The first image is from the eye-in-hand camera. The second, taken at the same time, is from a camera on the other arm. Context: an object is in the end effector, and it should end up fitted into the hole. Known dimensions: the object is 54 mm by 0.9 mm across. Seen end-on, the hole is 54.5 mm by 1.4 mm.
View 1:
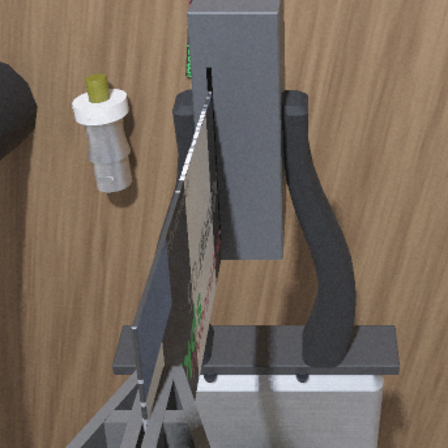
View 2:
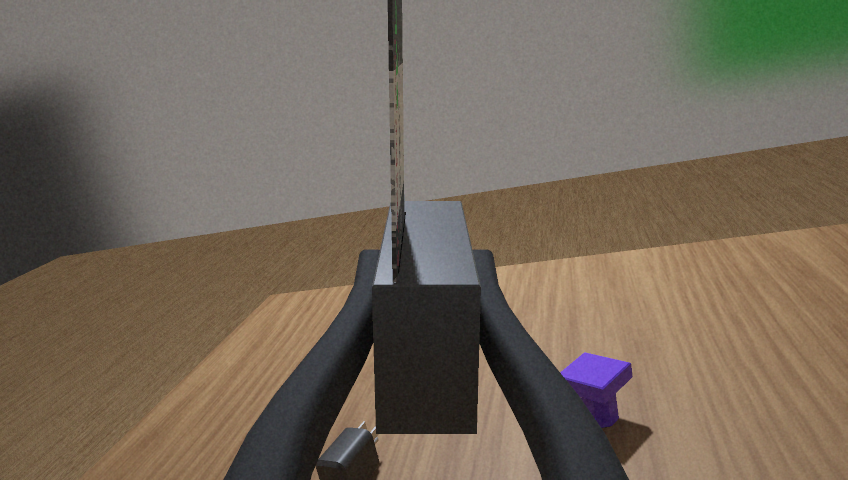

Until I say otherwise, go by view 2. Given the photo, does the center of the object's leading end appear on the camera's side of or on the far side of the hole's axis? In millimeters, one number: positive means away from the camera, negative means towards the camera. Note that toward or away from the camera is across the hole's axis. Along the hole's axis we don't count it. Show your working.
View 2: tip at (399, 245), hole at (400, 238)
View 1: tip at (215, 179), hole at (214, 158)
Let g be the gap along the axis, d the offset away from view 2's camera, and s the offset to the right in view 2
s ≈ -0.3 mm
In view 2 it looks -1.8 mm out along the axis: 0.96 g + 0.29 d = -1.8
In view 1 it looks 5.7 mm out along the axis: 0.51 g - 0.82 d - 0.26 s = 5.7
Solving: g = 0.2 mm, d = -6.8 mm
Answer: -6.8
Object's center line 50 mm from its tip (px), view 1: (185, 304)
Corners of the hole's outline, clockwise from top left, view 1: (206, 70), (211, 70), (221, 237), (216, 237)
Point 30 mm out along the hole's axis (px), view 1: (197, 222)
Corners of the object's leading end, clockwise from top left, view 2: (401, 218), (404, 218), (396, 281), (392, 281)
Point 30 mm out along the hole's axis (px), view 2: (398, 123)
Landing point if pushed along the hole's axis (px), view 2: (399, 245)
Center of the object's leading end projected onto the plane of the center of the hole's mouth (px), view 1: (215, 179)
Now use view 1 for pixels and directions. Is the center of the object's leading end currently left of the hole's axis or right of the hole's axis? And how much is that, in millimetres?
Right, 1.7 mm
